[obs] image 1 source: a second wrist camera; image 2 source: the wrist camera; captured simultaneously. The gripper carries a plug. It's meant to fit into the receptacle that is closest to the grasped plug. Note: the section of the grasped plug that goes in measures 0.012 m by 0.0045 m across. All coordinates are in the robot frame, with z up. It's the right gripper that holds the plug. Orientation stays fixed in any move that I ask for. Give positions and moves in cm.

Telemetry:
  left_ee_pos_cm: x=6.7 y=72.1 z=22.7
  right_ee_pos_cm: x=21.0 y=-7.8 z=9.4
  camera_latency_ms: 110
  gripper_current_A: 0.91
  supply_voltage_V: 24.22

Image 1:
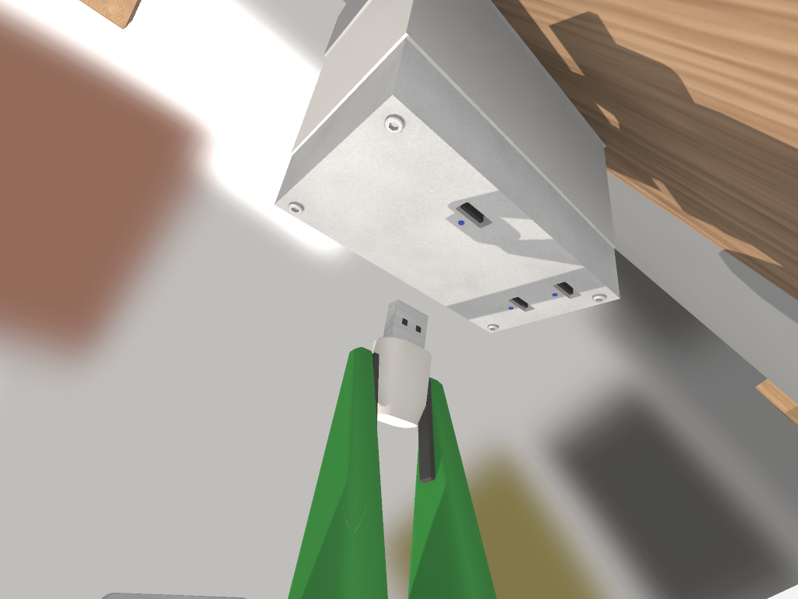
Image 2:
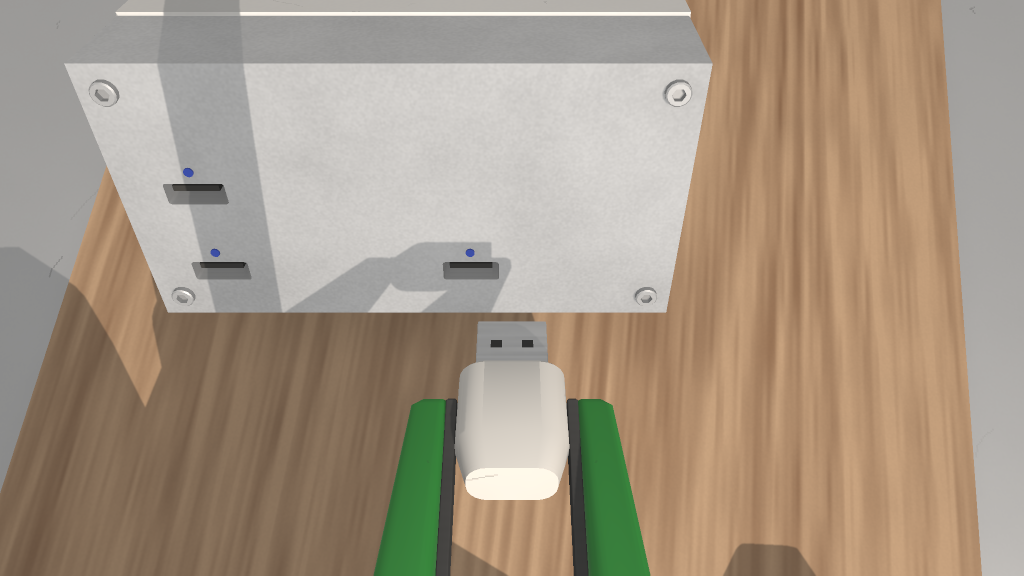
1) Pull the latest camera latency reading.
110 ms
